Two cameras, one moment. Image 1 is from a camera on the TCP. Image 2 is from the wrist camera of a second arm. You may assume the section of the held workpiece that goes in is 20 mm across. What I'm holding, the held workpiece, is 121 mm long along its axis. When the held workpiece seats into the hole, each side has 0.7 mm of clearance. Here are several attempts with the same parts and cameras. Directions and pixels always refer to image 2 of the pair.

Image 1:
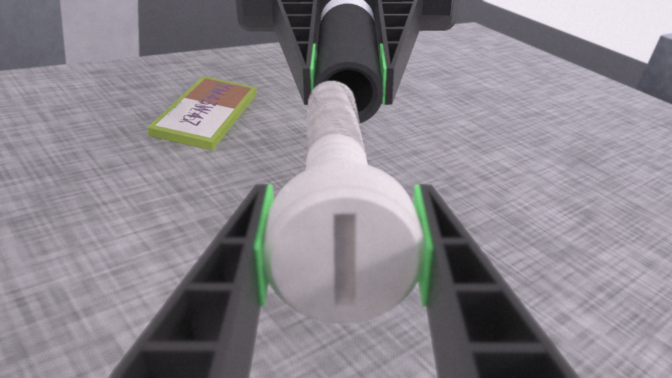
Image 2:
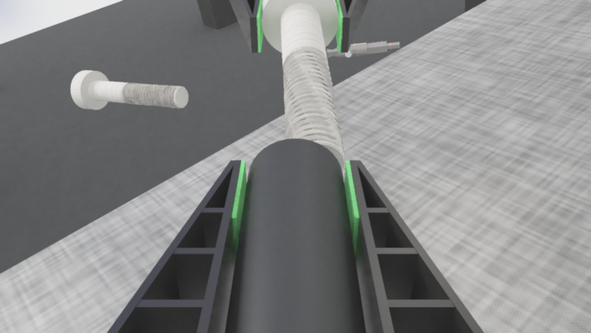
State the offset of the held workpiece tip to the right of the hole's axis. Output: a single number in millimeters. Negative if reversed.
7.2

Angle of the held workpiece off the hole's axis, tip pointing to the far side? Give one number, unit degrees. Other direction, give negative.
9.9

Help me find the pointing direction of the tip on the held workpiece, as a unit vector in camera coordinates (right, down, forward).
[0.05, 0.66, -0.75]

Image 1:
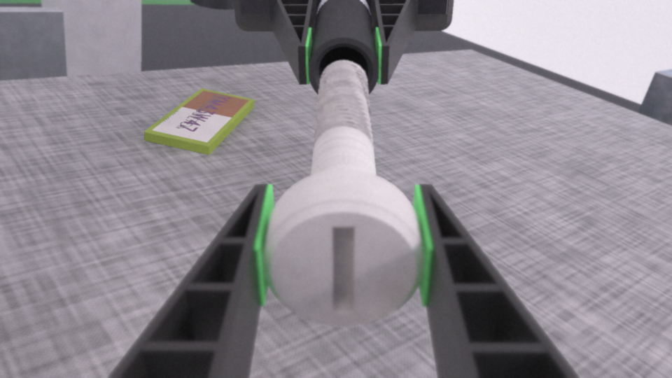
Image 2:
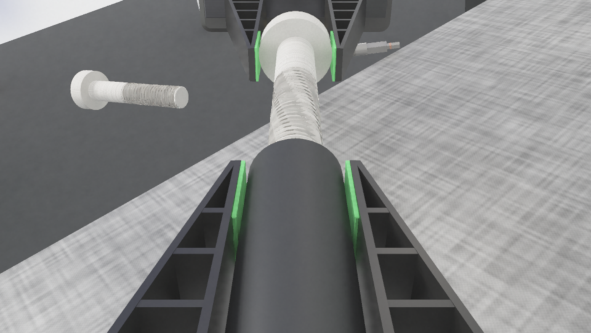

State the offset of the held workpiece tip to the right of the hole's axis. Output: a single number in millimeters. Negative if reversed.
0.0

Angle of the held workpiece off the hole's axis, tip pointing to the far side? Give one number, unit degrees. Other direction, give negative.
0.0

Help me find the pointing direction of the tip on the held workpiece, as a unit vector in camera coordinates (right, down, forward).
[0.00, 0.52, -0.85]

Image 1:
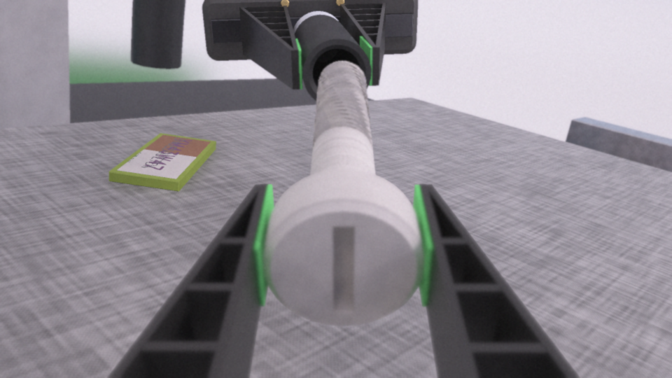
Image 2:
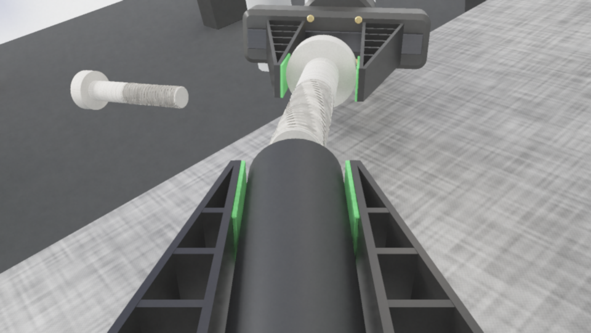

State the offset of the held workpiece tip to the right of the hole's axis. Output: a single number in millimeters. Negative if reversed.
0.0

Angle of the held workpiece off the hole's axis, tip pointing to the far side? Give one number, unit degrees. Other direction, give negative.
-6.7

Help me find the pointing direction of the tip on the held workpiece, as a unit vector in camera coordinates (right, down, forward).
[-0.13, 0.42, -0.90]

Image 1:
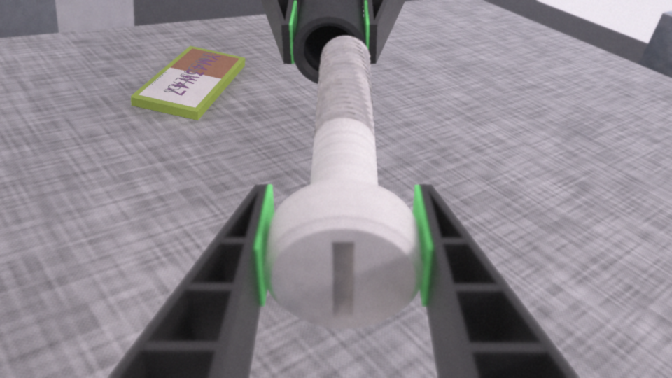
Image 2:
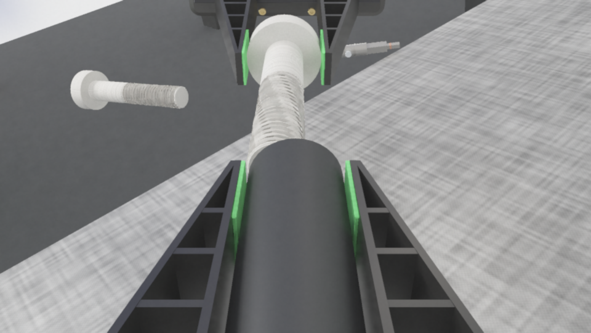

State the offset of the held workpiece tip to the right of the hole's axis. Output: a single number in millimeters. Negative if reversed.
-6.5

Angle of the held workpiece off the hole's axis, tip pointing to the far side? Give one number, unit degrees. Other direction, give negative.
-0.4

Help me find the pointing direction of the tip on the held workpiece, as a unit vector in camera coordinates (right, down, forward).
[-0.01, 0.52, -0.85]

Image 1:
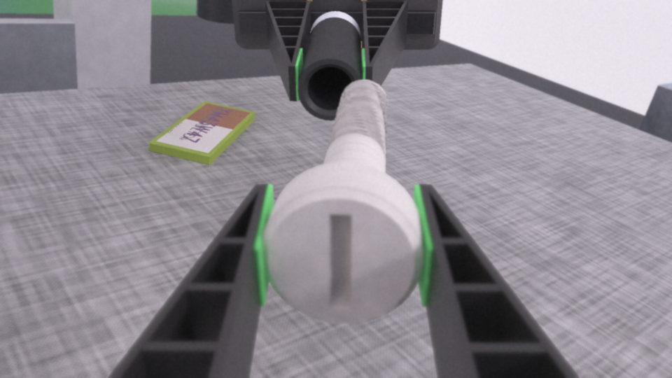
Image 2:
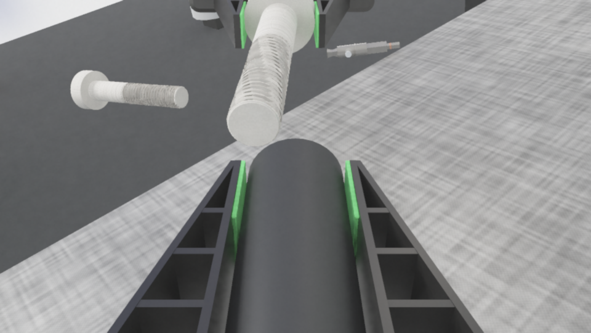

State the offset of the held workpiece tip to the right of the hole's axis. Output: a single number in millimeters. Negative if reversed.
-15.6

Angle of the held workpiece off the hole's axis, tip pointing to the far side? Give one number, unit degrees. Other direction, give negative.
4.4

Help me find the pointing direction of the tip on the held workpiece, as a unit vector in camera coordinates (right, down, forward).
[-0.06, 0.58, -0.81]
